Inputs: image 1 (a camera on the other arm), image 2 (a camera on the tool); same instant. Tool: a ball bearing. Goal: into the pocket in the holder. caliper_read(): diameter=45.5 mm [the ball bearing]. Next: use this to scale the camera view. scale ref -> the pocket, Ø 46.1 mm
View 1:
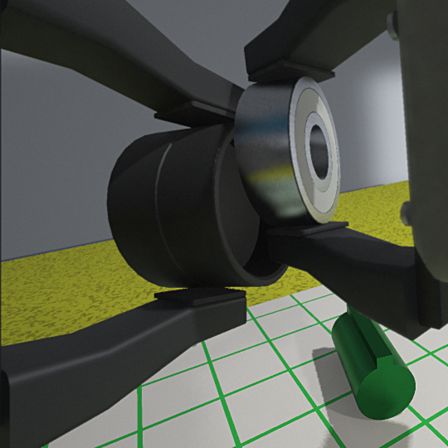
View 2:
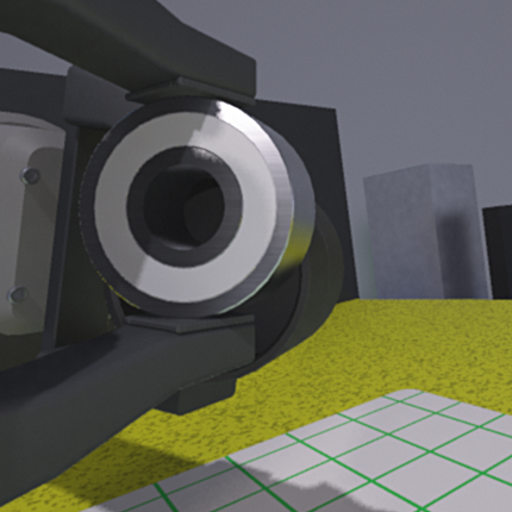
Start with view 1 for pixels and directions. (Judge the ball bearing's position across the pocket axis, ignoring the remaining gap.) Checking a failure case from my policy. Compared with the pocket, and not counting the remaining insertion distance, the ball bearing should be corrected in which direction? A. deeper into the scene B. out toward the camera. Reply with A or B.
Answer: B
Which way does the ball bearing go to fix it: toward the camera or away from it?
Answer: Toward the camera, 5.3 mm.
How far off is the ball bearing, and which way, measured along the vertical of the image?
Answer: 14.6 mm toward the top
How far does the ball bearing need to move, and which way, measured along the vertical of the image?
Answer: 14.6 mm toward the bottom
